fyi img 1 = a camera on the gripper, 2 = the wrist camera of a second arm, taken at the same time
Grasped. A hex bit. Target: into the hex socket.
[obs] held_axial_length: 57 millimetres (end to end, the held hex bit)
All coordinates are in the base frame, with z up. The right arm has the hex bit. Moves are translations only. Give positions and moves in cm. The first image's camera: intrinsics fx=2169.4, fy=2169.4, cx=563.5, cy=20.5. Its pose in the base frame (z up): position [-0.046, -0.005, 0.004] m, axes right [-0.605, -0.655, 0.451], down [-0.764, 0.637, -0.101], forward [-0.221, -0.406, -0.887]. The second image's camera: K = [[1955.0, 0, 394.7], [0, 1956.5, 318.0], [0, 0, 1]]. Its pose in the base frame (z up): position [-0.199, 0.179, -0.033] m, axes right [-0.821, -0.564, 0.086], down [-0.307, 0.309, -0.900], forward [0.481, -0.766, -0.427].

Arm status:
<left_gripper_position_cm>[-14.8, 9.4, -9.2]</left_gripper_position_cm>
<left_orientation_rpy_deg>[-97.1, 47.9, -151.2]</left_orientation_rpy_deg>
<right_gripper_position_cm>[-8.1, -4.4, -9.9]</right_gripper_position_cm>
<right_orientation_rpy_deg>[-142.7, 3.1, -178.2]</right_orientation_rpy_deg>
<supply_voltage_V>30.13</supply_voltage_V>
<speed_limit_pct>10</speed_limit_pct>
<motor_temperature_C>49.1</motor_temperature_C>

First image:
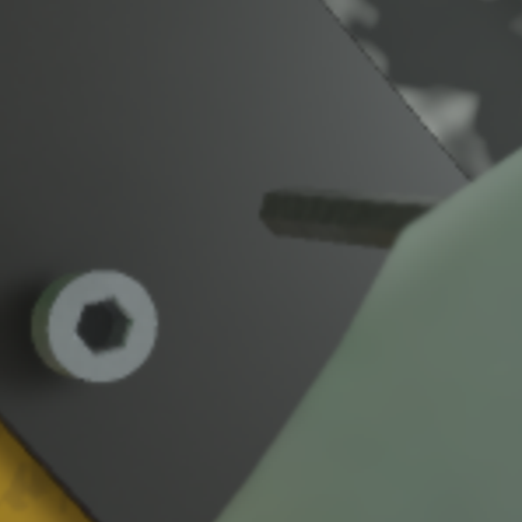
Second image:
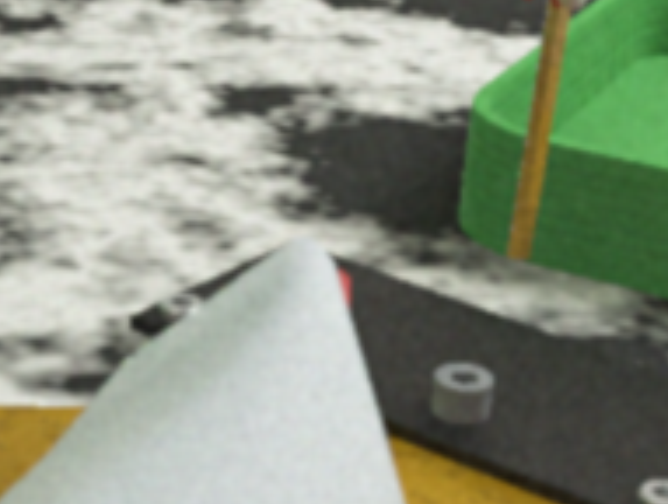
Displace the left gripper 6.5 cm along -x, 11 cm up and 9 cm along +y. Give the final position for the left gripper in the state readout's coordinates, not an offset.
[-21.3, 18.4, 1.8]

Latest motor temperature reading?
49.1 C

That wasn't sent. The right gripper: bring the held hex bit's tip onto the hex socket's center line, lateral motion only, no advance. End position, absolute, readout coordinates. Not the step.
[-8.1, -3.2, -9.9]
